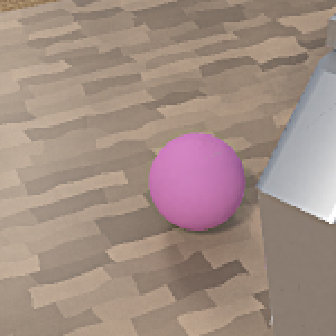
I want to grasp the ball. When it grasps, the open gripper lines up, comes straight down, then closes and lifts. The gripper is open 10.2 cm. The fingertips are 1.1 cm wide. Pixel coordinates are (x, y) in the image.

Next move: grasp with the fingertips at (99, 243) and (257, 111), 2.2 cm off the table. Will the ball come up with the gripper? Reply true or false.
true
